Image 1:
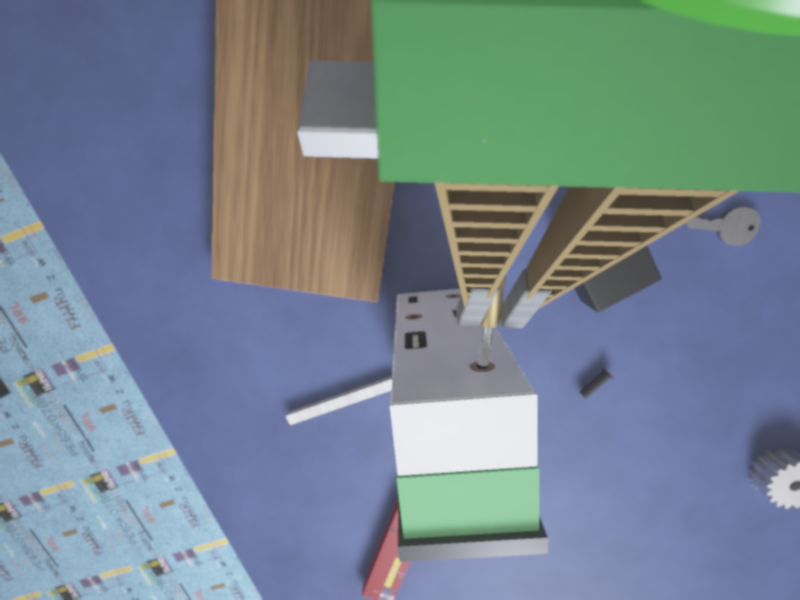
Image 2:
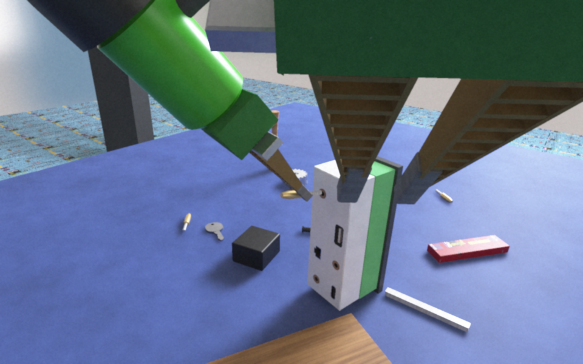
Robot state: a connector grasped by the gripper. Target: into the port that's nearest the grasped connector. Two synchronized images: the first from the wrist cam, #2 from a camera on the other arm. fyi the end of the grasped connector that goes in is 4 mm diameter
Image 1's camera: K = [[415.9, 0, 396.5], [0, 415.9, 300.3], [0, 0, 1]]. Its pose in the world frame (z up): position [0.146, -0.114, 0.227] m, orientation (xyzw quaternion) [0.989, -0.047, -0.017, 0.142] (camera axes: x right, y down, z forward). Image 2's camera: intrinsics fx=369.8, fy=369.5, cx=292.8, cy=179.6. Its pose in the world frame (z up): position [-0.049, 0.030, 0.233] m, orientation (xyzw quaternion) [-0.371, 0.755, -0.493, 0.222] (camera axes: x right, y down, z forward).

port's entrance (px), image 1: [482, 366]
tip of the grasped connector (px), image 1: [483, 364]
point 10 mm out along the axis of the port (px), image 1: [481, 342]
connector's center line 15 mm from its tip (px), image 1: [487, 329]
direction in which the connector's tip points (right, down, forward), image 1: [-0.02, 0.90, 0.43]
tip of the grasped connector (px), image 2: [321, 192]
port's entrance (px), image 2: [322, 193]
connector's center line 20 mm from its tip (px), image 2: [303, 193]
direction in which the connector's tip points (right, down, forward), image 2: [0.83, -0.05, 0.55]
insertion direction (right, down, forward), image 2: [0.78, -0.24, 0.58]
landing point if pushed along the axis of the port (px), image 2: [322, 191]
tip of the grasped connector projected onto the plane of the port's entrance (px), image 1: [483, 368]
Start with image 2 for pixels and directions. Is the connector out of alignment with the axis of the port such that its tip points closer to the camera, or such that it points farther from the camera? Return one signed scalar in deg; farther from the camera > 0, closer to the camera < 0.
-0.5
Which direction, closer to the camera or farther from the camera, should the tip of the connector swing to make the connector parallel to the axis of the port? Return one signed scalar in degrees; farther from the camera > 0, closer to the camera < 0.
0.5
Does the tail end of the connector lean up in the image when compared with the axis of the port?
yes
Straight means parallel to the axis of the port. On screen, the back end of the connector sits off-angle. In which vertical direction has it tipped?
Up
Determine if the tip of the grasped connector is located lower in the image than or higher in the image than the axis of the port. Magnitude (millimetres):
1.5 mm higher
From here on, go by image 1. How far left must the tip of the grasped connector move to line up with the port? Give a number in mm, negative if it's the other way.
0.4
